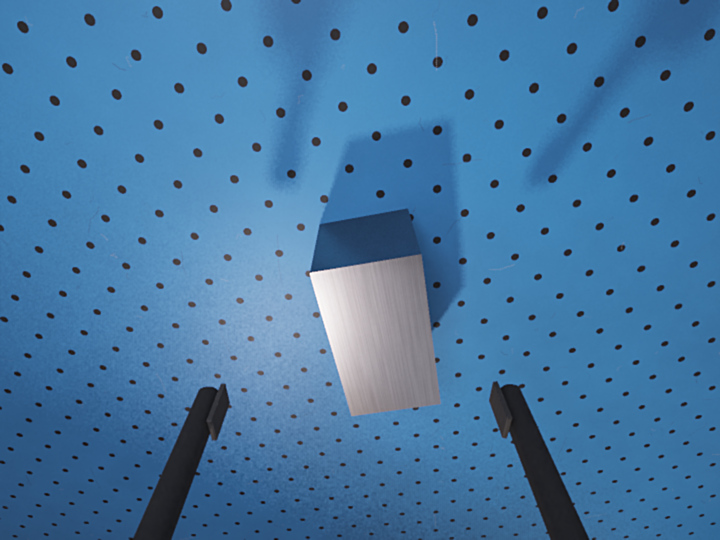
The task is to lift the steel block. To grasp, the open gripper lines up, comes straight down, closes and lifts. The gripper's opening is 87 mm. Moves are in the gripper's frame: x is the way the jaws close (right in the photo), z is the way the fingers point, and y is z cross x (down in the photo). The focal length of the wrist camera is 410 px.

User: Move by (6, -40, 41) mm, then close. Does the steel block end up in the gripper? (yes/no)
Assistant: no

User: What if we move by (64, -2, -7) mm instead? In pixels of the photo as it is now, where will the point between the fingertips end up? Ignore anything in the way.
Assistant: (563, 403)

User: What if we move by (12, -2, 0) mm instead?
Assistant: (394, 386)

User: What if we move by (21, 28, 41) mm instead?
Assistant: (404, 366)

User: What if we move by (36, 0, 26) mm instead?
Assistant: (451, 340)
